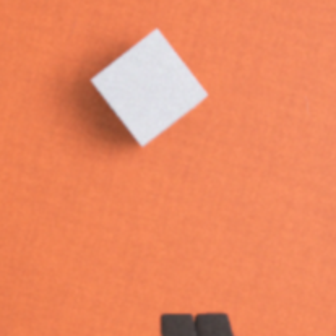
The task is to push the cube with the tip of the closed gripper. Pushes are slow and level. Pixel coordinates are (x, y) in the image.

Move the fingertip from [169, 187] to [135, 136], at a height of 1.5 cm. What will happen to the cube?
It slides, and turns clockwise by about 20° (seen from above).
